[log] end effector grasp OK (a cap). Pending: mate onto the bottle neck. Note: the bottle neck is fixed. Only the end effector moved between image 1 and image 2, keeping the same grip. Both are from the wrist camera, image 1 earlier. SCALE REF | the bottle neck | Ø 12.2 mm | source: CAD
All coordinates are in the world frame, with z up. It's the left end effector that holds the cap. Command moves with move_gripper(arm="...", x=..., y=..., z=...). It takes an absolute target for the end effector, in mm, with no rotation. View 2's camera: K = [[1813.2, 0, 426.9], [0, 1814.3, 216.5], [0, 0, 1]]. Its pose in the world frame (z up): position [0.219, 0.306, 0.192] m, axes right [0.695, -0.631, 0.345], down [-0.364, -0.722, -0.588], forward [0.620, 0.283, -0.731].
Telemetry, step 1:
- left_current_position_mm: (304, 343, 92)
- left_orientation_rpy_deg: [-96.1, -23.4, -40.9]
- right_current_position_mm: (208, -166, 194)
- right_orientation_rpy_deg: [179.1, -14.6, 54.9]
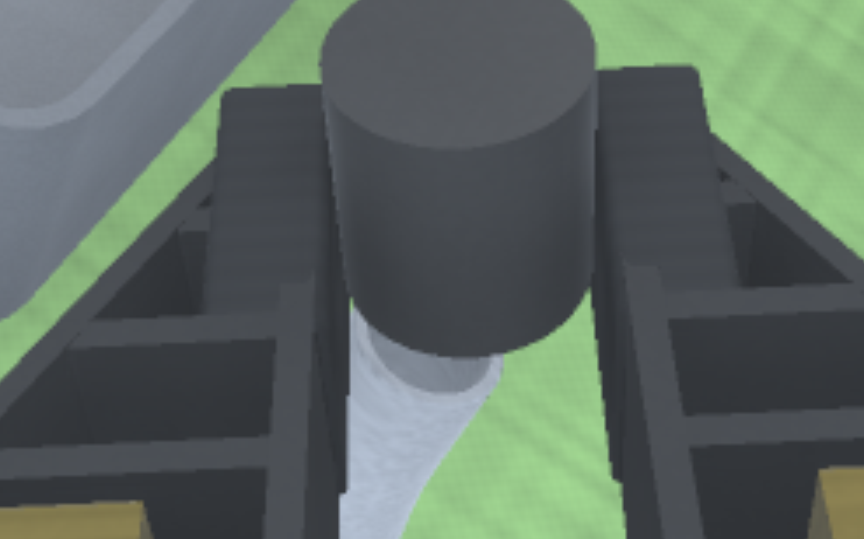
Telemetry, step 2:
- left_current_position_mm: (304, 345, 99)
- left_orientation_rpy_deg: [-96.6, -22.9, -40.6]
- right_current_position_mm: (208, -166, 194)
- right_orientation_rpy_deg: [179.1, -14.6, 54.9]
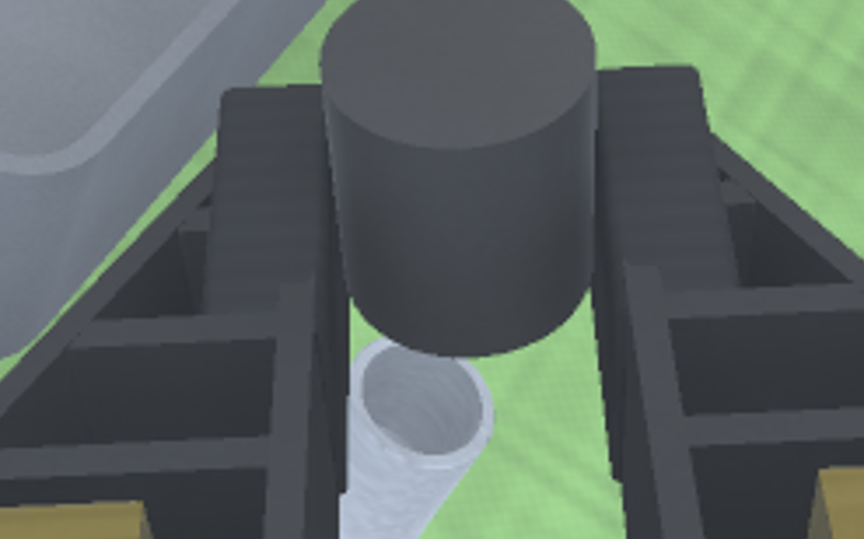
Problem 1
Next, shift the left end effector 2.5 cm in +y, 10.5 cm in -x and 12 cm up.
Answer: move_gripper(arm="left", x=199, y=370, z=219)
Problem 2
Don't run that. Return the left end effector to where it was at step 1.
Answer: move_gripper(arm="left", x=304, y=343, z=92)
